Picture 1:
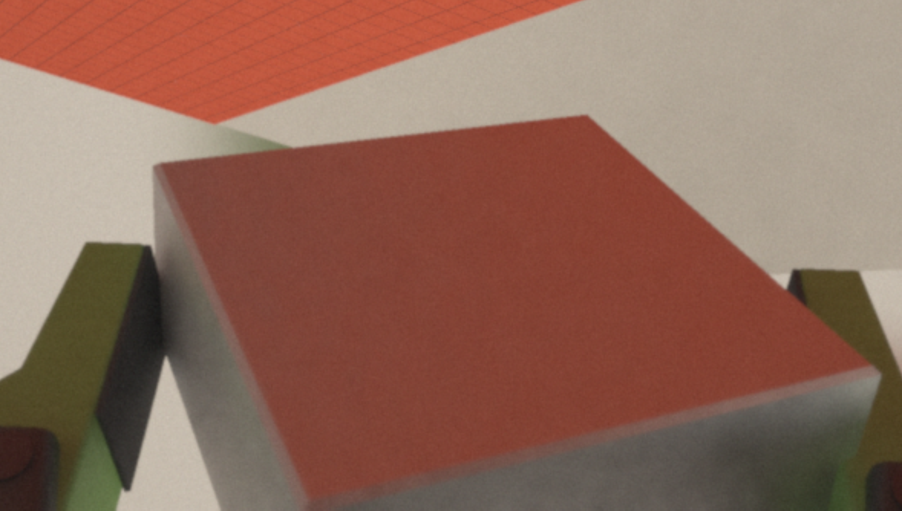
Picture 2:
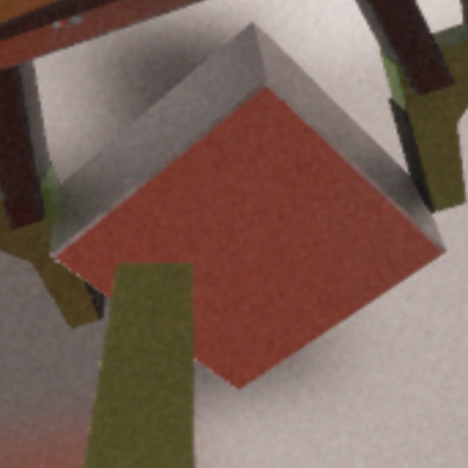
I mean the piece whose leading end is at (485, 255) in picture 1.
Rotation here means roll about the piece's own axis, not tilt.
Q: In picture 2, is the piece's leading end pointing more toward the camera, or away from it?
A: toward
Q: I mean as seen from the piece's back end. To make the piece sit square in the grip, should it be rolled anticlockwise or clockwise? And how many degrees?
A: anticlockwise, 26.0°
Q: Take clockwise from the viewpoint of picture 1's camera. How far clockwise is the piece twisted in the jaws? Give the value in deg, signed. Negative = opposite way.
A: -26.0
